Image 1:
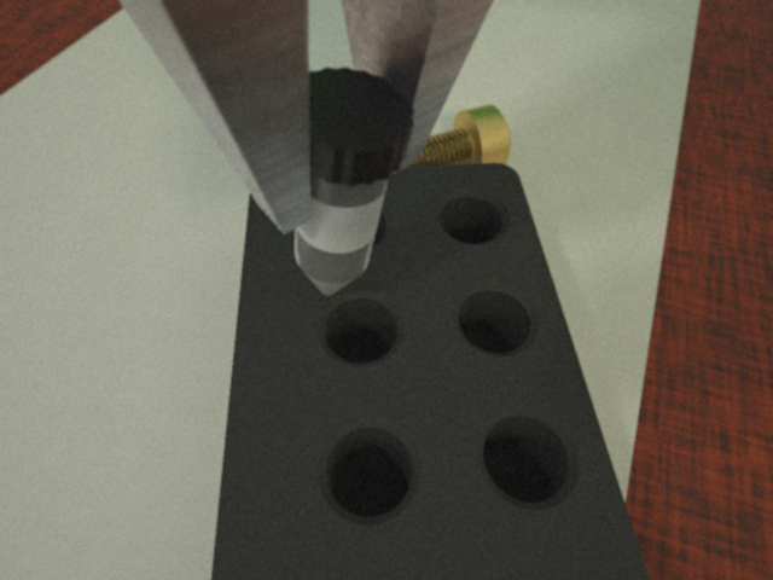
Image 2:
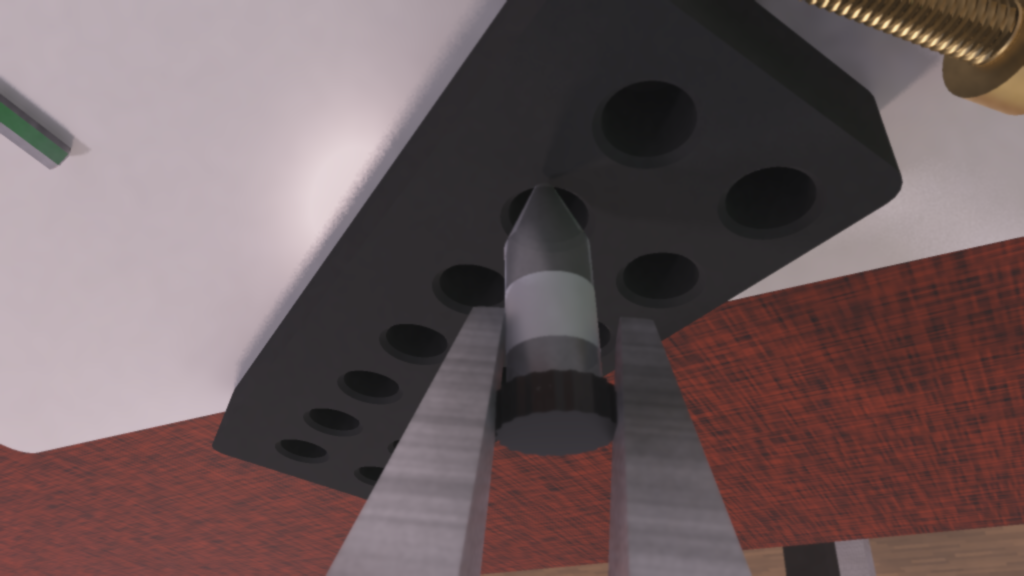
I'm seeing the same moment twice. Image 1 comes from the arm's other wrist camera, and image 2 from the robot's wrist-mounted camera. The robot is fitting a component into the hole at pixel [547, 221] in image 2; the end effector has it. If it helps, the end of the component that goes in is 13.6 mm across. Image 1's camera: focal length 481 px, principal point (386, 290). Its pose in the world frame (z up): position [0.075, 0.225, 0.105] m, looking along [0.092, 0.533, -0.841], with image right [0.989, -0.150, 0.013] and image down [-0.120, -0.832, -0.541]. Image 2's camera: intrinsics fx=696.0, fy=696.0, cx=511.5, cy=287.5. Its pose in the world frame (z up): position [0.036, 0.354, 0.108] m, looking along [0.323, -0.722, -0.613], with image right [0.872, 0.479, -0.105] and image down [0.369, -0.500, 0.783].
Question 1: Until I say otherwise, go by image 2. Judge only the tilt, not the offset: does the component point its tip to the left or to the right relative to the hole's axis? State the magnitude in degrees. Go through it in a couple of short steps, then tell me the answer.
Tip at (543, 189)
30 mm back along its center line: (552, 346)
If it were straight, that would be at (527, 335)
The difference has a component of 26.1 px to the right
At about 6.92 px/mm, that's 26.1 / 6.92 = 3.8 mm
Its tail end leans asin(3.8 / 30) = 7° that way, so its tip points to the left
Answer: left, 7°
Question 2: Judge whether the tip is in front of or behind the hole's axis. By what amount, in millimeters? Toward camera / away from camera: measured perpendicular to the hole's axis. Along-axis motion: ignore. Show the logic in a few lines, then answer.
Image 2: tip at (543, 189), hole at (547, 221)
Image 1: tip at (328, 288), hole at (360, 326)
Let g be the gap along the axis, d the offset away from image 2's camera, and s the offset to the right in image 2
s ≈ -1.3 mm
In image 2 it looks -5.2 mm out along the axis: 0.72 g + 0.69 d = -5.2
In image 1 it looks 8.1 mm out along the axis: 0.48 g - 0.76 d + 0.44 s = 8.1
Solving: g = 2.3 mm, d = -9.9 mm
Answer: in front, 9.9 mm
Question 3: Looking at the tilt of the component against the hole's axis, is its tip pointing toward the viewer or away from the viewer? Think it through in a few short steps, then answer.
If it were straight, the component would be seen about 44° from end-on
It's seen about 49° from end-on
Its tail end leans 49 - 44 = 5° away from the viewer, so its tip points toward the viewer
Answer: toward
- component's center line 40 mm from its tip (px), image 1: (347, 129)
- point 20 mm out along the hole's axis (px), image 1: (357, 267)
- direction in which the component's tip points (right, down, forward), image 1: [-0.17, 0.54, 0.83]
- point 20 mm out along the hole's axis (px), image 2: (538, 308)
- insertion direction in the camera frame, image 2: [0.11, -0.78, 0.61]
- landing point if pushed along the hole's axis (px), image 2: (544, 180)
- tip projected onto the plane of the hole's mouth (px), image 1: (329, 294)
